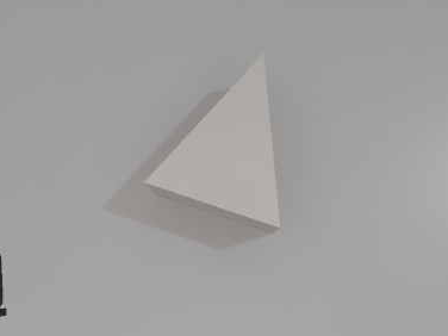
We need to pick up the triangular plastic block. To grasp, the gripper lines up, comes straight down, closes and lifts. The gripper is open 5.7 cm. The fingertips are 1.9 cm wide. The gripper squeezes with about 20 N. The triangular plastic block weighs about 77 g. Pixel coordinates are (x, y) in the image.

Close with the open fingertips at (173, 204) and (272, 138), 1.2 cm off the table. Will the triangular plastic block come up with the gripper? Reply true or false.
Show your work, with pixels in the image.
Way in: a finger hits the triangular plastic block at (268, 105).
Answer: false
